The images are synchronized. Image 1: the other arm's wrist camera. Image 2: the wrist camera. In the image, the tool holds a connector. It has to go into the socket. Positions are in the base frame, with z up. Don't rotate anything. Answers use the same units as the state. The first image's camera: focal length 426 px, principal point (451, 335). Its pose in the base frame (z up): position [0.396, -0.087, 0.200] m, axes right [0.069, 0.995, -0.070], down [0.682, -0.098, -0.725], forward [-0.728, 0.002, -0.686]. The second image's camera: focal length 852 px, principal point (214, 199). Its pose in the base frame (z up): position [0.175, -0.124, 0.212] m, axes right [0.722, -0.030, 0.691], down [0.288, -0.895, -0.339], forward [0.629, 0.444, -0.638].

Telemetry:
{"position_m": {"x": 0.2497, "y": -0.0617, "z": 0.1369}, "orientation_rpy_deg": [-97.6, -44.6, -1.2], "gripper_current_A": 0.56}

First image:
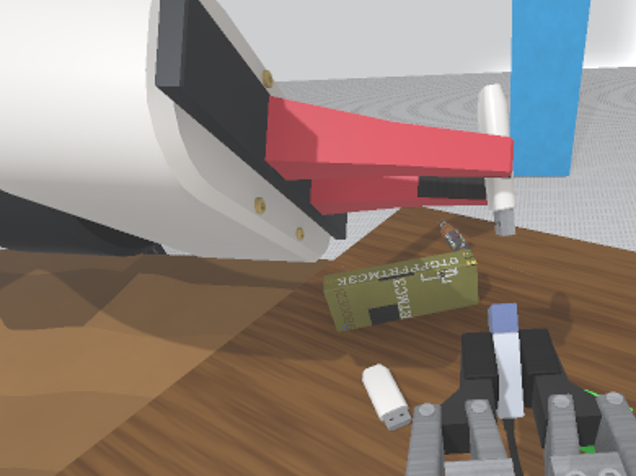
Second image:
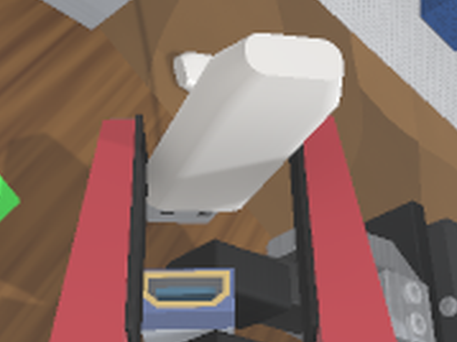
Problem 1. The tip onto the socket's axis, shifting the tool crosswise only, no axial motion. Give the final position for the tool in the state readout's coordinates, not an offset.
{"x": 0.2498, "y": -0.0647, "z": 0.1371}
